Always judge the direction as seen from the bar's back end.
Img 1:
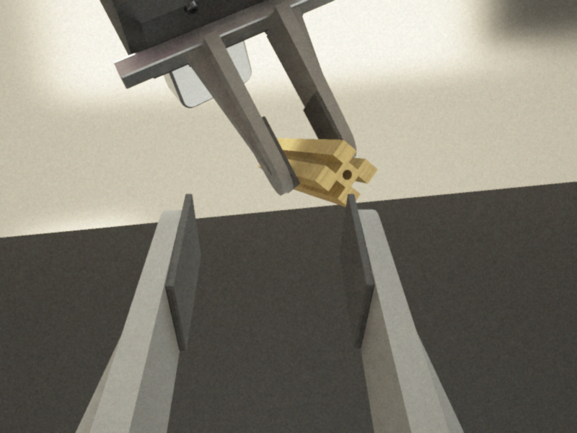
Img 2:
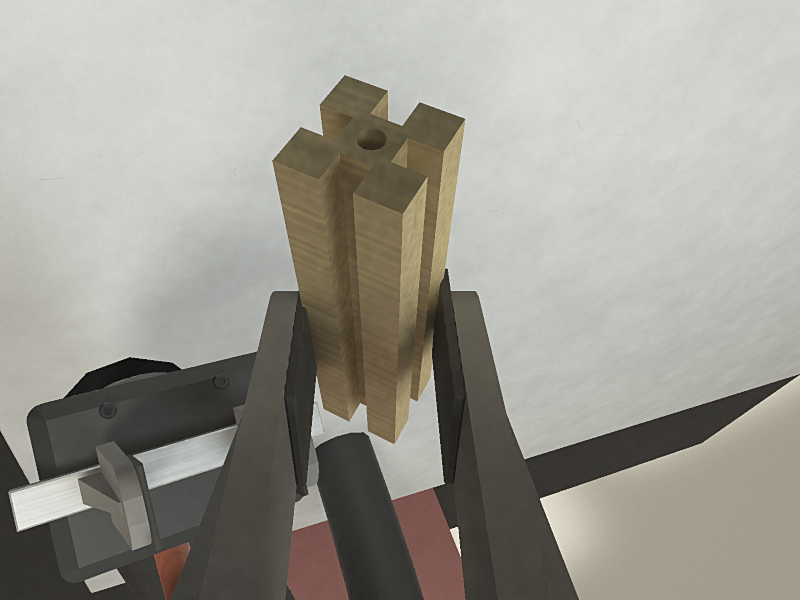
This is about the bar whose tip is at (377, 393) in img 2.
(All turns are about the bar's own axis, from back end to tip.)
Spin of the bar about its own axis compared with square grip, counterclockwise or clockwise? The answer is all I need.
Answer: clockwise
